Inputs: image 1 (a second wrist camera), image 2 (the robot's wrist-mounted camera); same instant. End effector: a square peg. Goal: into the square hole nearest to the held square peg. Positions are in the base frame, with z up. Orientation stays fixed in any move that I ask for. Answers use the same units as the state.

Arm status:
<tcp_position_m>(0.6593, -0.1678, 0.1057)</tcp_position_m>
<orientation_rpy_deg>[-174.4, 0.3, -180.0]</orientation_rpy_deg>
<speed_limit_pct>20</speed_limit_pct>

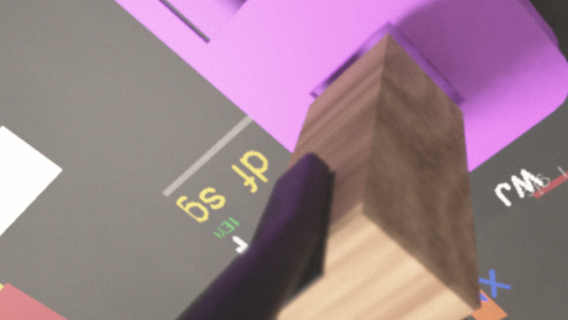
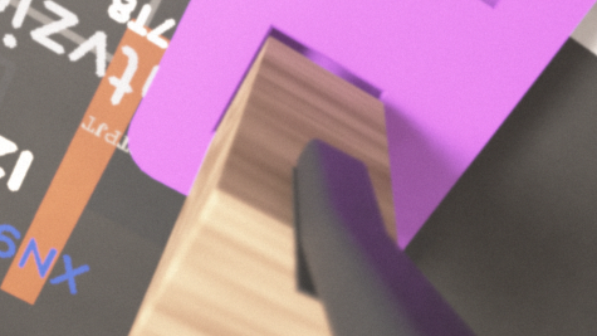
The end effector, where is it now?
(0.6593, -0.1678, 0.1057)
